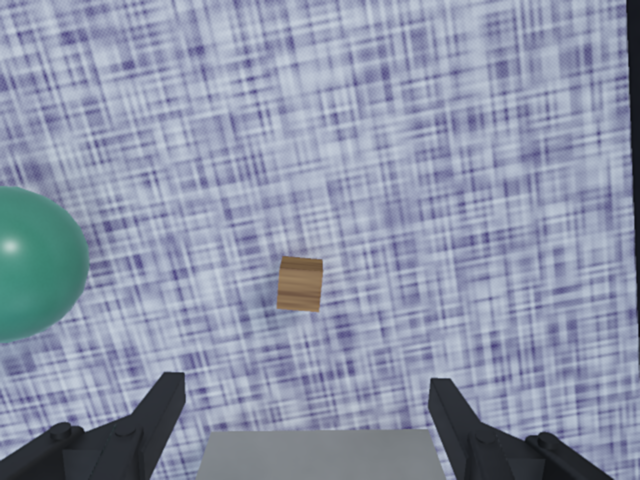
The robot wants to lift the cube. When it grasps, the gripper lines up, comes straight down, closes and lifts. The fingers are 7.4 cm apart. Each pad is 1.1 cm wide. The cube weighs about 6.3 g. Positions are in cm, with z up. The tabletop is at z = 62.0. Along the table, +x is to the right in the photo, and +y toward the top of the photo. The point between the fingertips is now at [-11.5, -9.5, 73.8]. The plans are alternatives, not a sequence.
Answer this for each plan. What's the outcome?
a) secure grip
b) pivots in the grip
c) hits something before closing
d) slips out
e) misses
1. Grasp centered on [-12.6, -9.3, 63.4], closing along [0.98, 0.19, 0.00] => a
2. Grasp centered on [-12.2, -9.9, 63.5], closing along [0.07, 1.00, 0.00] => a
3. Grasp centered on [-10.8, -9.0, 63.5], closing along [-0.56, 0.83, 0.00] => d
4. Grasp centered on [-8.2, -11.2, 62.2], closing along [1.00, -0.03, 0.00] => c
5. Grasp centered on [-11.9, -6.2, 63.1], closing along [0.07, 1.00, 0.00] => c
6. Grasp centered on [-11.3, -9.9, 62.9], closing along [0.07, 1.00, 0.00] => a
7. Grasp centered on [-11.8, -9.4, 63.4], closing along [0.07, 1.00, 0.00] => a
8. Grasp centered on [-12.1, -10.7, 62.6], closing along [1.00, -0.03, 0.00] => a
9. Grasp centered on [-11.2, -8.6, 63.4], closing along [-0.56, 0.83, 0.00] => d
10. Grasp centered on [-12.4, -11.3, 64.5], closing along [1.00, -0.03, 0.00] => e
